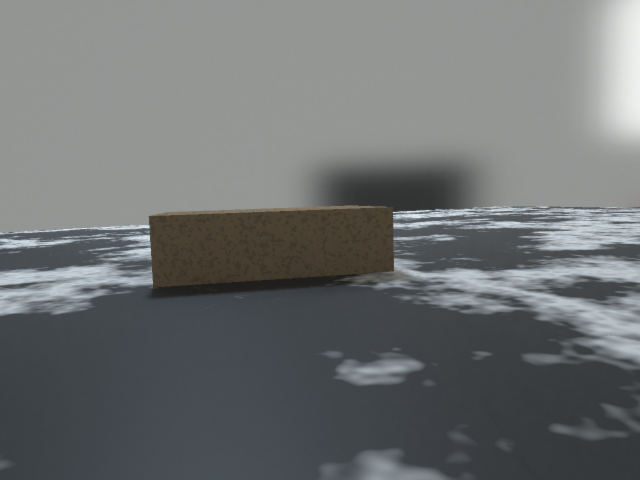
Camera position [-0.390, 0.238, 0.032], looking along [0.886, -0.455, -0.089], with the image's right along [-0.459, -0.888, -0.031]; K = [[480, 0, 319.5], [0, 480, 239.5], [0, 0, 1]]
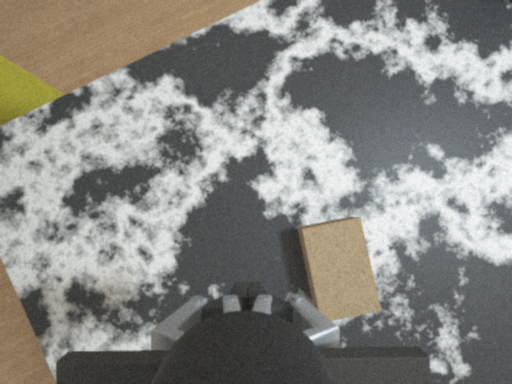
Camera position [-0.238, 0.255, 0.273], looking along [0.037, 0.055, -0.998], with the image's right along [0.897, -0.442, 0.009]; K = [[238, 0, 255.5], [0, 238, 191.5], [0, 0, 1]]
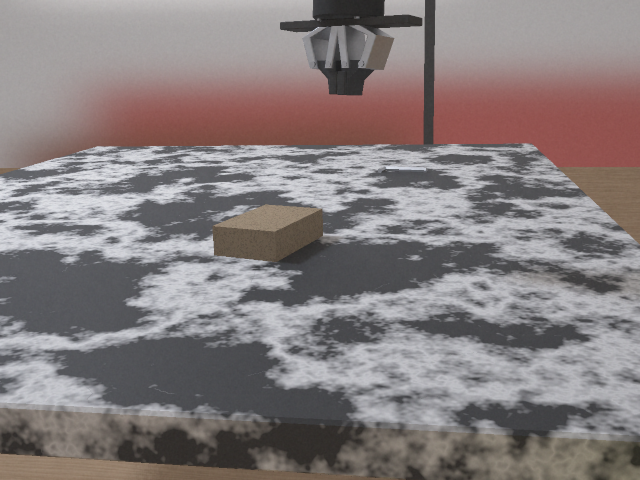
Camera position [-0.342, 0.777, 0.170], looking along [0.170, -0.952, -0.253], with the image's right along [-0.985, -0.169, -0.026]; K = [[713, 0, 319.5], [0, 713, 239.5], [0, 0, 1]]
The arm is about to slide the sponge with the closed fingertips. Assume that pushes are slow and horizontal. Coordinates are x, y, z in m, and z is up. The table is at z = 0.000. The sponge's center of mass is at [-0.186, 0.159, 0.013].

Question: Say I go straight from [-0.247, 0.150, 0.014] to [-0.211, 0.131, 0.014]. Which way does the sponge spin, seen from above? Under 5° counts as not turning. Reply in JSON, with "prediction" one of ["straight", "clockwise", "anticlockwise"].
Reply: {"prediction": "anticlockwise"}
